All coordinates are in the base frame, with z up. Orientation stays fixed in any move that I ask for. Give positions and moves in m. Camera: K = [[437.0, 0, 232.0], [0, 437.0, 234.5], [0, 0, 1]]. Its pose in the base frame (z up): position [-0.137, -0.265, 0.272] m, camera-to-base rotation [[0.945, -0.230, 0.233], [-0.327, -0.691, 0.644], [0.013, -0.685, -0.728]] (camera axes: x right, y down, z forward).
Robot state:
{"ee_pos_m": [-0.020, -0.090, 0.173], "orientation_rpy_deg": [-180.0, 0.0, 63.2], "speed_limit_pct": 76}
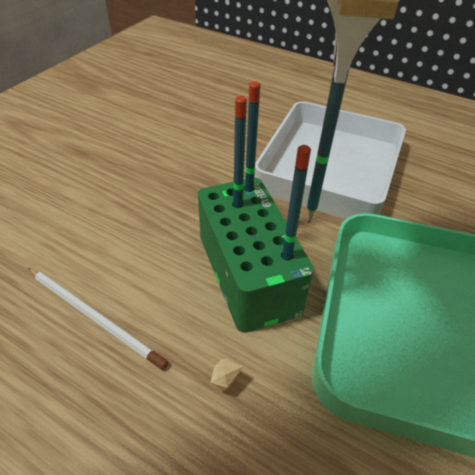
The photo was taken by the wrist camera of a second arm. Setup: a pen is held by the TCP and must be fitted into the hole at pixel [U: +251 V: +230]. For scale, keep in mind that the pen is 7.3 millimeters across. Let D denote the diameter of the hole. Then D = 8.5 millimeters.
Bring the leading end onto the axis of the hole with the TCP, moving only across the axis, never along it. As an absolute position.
[-0.056, -0.076, 0.173]

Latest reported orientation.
[-180.0, 0.0, 63.2]

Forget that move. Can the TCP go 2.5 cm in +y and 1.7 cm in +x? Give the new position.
[-0.003, -0.065, 0.173]
